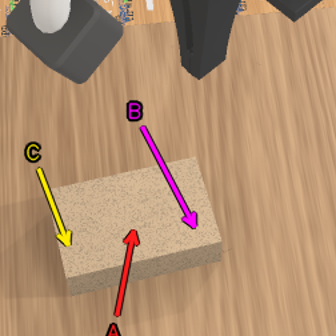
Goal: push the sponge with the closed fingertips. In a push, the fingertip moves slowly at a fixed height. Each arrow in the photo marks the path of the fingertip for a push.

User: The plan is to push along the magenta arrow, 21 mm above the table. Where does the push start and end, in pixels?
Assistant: From [142, 127] to [194, 225]

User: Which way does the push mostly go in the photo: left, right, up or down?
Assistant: down

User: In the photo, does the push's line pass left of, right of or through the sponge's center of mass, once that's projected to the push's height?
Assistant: Right of it

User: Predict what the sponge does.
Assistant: It slides, and turns clockwise by about 45° (seen from above).
